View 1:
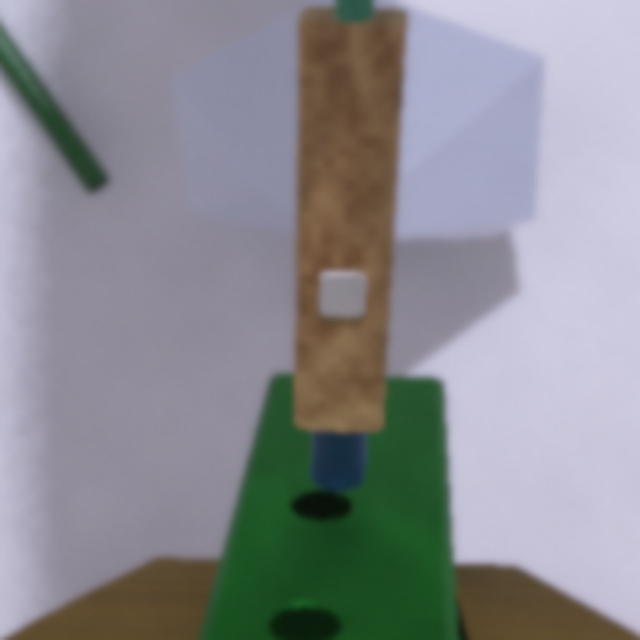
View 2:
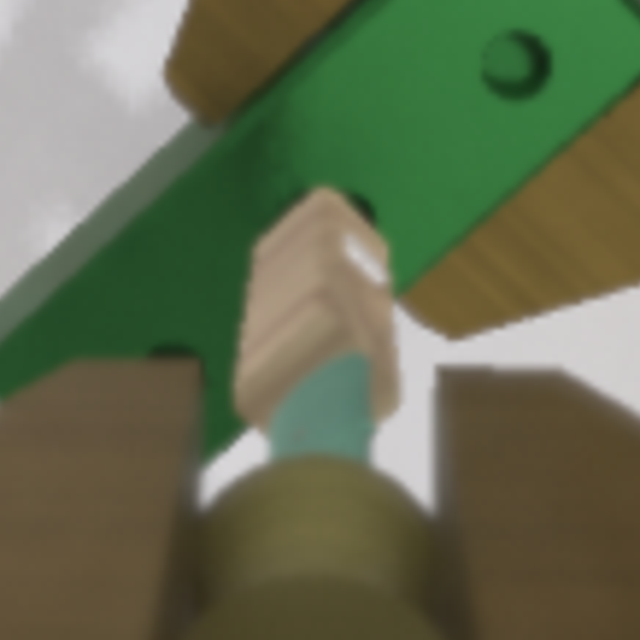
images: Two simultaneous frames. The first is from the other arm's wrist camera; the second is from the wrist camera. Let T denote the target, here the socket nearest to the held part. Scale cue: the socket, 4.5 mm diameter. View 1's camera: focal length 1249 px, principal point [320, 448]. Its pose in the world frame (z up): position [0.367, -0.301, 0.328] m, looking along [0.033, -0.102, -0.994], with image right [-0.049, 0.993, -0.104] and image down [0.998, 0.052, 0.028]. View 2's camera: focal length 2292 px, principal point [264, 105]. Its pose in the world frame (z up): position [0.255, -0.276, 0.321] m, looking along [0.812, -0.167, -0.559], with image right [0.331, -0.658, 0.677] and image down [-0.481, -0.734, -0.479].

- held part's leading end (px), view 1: [337, 478]
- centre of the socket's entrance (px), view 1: [321, 505]
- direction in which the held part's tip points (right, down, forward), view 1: [-0.02, 0.89, 0.45]
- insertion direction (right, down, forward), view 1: [0.00, 0.90, 0.44]
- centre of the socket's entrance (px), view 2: [341, 224]
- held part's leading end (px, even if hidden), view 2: [321, 228]
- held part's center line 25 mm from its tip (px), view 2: [319, 351]
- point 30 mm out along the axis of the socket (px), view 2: [345, 391]
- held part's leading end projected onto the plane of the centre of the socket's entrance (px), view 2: [321, 220]
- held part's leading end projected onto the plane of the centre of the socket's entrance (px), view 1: [337, 500]

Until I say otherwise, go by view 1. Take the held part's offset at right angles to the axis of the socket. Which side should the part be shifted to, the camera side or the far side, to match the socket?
The camera side, 0.7 mm.

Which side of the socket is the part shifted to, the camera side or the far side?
The far side, 0.7 mm.

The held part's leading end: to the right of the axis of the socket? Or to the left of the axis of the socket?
right

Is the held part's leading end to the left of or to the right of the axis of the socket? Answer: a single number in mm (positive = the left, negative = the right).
-1.2

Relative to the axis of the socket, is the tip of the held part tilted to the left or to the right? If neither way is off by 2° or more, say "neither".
neither
